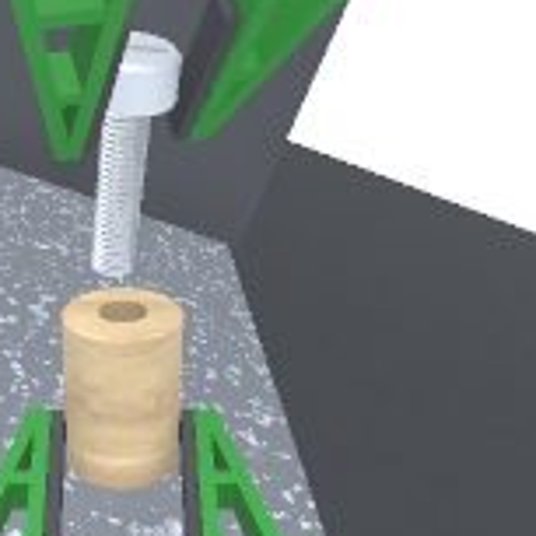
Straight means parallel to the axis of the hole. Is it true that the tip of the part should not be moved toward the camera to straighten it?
No
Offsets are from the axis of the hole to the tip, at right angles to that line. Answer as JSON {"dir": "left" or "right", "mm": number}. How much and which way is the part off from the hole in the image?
{"dir": "left", "mm": 1.4}
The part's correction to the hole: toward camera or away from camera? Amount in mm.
Toward camera, 9.2 mm.
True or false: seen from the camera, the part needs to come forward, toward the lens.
True
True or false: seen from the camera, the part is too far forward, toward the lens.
False
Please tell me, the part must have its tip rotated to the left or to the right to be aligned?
To the right.
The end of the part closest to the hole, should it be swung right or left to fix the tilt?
It should be swung right.
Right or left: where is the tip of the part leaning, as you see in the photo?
left
